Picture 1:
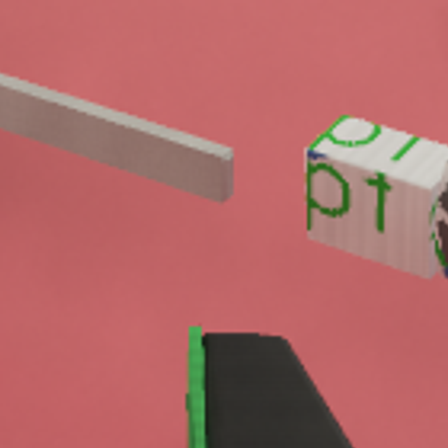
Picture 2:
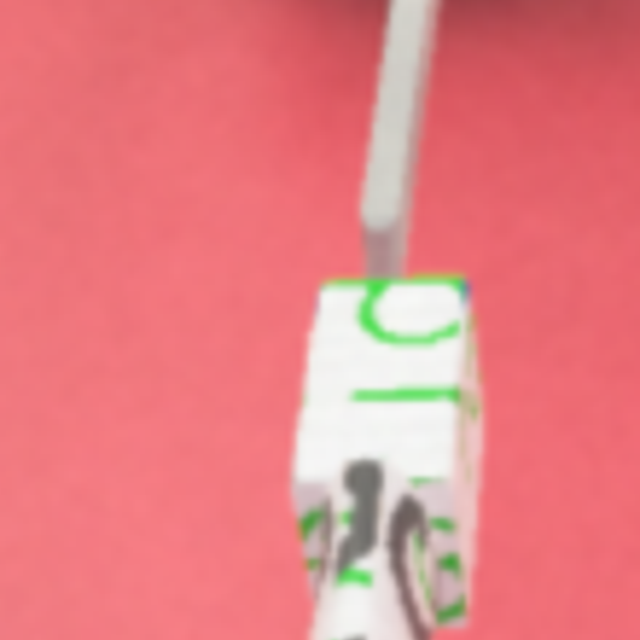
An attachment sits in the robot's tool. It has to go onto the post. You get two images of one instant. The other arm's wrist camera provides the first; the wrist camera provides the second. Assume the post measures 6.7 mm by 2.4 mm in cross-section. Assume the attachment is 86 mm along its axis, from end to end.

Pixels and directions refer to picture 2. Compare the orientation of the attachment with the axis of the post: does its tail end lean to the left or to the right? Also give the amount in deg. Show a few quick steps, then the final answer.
Leading end at [404, 354]
20 mm back along its center line: [377, 602]
If it were straight, that would be at [377, 602]
The difference has a component of 0.0 px to the left
At about 18.08 px/mm, that's 0.0 / 18.08 = 0.0 mm
Its tail end leans asin(0.0 / 20) = 0° that way
Answer: 0°
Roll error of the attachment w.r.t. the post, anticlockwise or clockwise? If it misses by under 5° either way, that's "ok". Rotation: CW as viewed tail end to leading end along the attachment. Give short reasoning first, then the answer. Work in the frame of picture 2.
Across its leading end, its midline runs from [331, 356] to [477, 351]
Matched to the post, that would run from [331, 353] to [477, 354]
So it's rolled about 3° anticlockwise
Answer: ok
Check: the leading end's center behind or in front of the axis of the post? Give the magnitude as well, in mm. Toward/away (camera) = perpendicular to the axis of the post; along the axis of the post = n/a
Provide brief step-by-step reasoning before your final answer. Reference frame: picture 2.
Picture 2: leading end at [404, 354], post at [380, 260]
Picture 1: leading end at [324, 176], post at [231, 177]
Let g be the gap along the axis, d the offset away from picture 2's camera, and s the offset to the right in picture 2
s ≈ 2.2 mm
In picture 2 it looks 5.6 mm out along the axis: 0.67 g + 0.74 d - 0.01 s = 5.6
In picture 1 it looks -3.6 mm across the axis (down is positive): 0.87 d - 0.49 s = -3.6
Solving: g = 11.6 mm, d = -2.9 mm
Answer: In front, 2.9 mm
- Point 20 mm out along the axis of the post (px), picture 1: [375, 225]
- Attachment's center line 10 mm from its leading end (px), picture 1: [398, 200]
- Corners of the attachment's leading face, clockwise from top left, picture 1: [304, 148], [342, 111], [343, 203], [305, 240]
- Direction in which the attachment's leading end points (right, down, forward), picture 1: [-0.82, -0.33, 0.48]
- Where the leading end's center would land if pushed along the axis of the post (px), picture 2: [418, 230]
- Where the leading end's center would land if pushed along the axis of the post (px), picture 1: [242, 150]
